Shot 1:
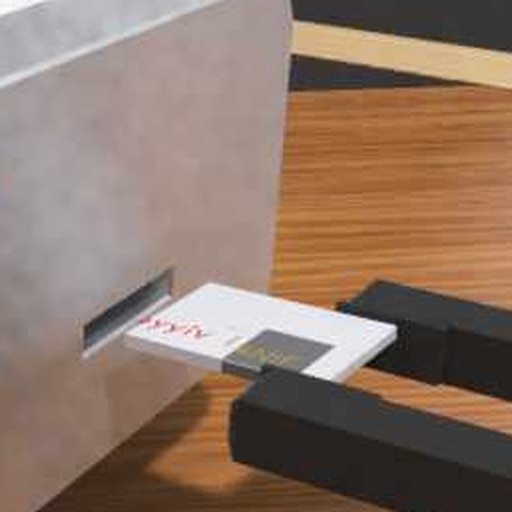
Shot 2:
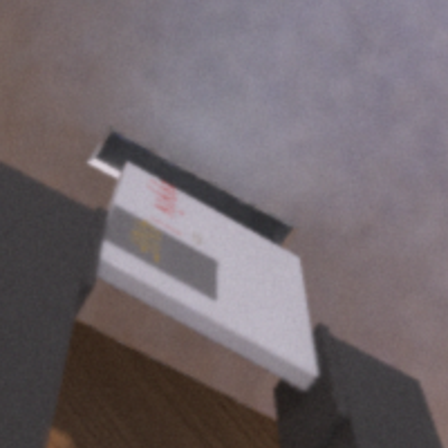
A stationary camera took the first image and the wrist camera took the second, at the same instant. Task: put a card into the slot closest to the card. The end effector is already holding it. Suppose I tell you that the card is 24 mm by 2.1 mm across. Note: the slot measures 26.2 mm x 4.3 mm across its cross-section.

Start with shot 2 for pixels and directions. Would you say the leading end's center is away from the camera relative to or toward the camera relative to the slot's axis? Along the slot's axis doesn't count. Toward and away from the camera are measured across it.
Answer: Away
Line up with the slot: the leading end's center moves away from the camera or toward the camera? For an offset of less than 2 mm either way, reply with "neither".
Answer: neither
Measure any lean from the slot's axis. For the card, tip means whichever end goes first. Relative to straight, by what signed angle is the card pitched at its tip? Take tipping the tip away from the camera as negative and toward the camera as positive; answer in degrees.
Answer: -4°
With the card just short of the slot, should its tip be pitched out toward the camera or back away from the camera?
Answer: Out toward the camera
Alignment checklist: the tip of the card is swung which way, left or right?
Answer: right
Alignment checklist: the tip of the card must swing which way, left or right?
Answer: left
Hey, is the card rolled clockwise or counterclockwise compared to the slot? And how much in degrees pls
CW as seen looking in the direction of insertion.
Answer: 0 degrees
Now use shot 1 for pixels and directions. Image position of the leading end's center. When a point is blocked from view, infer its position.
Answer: [167, 313]
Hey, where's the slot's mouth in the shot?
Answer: [130, 310]
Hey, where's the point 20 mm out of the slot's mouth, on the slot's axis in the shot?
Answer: [248, 342]
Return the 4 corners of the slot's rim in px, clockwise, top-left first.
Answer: [85, 327], [171, 270], [170, 295], [85, 354]
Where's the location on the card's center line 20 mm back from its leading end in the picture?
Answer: [284, 342]
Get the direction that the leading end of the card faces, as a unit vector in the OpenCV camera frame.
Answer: [-0.80, -0.24, 0.55]
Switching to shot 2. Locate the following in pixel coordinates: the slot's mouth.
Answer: [195, 195]
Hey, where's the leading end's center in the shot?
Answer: [209, 216]
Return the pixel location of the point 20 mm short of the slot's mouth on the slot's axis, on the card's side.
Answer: [195, 262]
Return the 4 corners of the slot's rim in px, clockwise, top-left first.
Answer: [111, 131], [293, 229], [275, 256], [94, 160]
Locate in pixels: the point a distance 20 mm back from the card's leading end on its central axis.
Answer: [205, 277]
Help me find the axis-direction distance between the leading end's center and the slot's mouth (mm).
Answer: 5.5
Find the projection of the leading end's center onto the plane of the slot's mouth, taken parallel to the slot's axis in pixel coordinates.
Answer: [209, 200]
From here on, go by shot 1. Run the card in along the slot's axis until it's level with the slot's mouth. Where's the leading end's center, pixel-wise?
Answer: [136, 304]
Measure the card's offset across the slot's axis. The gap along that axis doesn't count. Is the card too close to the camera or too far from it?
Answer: Too far
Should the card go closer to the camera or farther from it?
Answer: Closer
